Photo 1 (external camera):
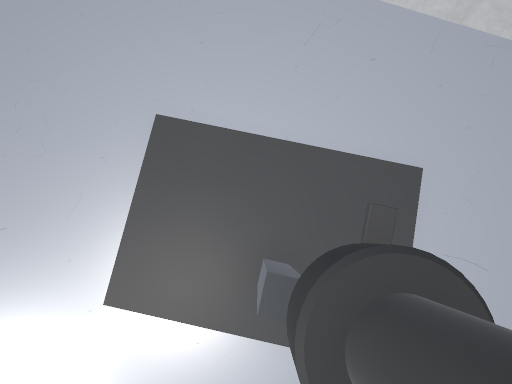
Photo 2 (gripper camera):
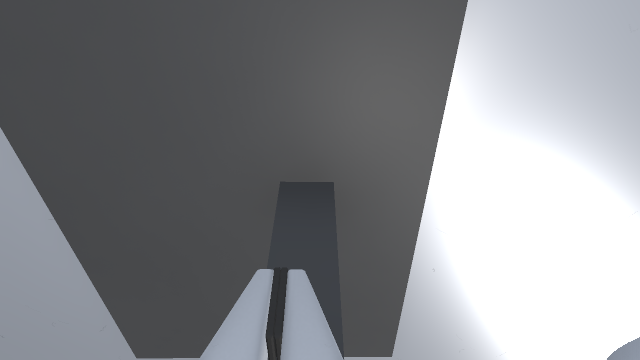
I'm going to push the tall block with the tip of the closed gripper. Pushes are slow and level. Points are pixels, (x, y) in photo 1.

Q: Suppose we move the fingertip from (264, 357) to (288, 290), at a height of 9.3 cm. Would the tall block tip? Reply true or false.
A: true
